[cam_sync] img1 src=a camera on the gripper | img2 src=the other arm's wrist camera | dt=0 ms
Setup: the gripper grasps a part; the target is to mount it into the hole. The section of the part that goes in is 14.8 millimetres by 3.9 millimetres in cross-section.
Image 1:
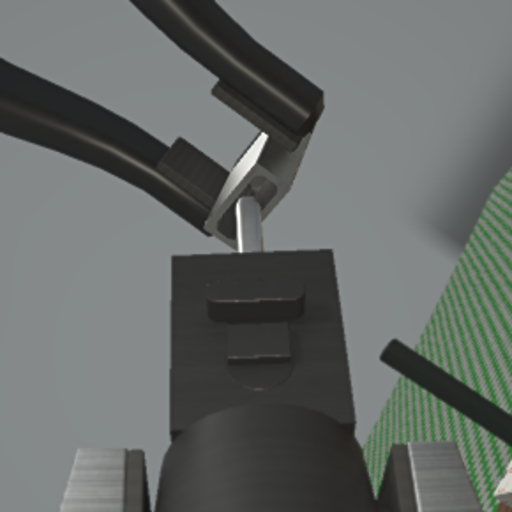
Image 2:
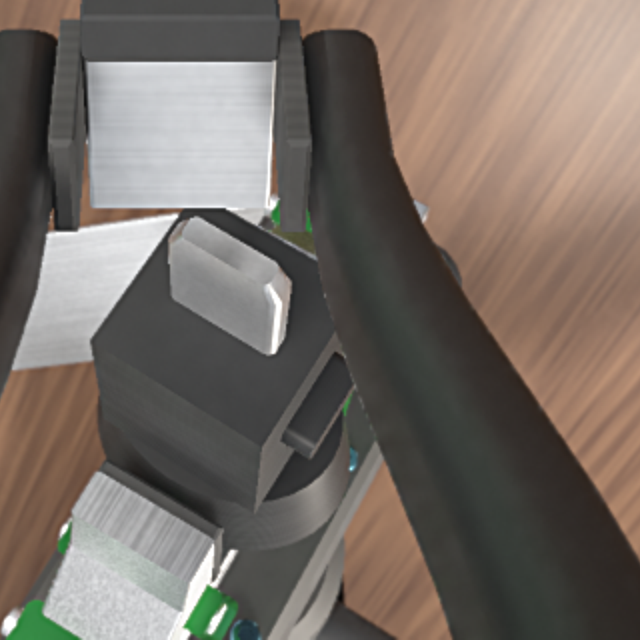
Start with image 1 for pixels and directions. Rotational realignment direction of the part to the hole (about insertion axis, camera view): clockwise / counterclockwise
clockwise
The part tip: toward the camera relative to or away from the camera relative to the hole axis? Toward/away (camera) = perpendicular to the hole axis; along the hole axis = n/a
Toward
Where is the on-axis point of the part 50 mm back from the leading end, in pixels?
(263, 480)
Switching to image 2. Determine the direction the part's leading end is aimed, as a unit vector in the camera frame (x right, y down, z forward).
[-0.01, -0.49, -0.87]
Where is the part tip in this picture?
(230, 250)
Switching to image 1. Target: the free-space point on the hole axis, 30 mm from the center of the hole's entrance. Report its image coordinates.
(200, 311)
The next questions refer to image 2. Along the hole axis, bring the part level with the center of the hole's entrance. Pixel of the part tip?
(232, 181)
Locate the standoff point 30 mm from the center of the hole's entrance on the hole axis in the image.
(180, 360)
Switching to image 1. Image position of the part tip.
(247, 222)
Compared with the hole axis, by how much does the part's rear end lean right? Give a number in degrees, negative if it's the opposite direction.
+18
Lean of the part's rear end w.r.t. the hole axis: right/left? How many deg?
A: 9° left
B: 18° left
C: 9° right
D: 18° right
D
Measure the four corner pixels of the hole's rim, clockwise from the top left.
(258, 172), (281, 188), (234, 242), (212, 227)
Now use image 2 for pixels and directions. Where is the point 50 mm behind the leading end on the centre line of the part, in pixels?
(224, 395)
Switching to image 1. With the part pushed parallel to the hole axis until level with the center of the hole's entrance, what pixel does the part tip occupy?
(262, 189)
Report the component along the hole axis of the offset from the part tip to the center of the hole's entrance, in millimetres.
10.7 mm
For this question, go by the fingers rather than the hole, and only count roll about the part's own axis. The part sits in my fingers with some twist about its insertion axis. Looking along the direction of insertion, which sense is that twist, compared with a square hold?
Counterclockwise
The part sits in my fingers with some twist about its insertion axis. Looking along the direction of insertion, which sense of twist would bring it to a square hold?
Clockwise
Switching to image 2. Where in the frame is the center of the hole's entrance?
(180, 181)
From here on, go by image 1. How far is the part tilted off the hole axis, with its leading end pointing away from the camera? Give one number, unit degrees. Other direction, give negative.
-4
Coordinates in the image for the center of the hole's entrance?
(245, 208)
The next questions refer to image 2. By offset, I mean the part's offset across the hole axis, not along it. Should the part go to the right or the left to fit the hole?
It should go to the left.
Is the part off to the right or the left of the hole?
It's off to the right.
